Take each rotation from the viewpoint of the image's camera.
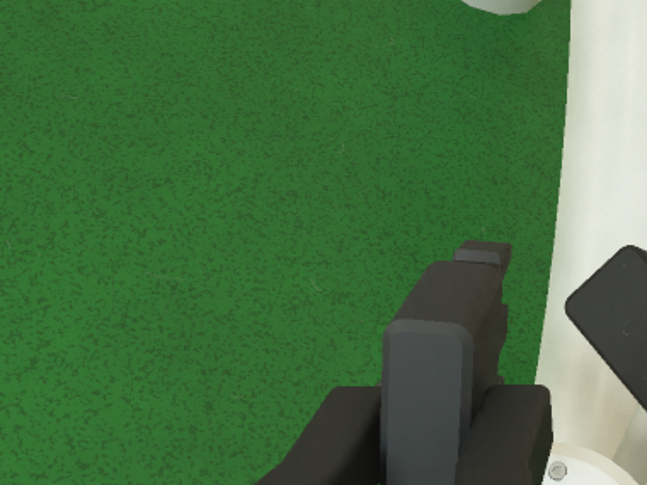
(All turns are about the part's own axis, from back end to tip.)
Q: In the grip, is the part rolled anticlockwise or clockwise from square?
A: clockwise
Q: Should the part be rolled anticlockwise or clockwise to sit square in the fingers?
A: anticlockwise
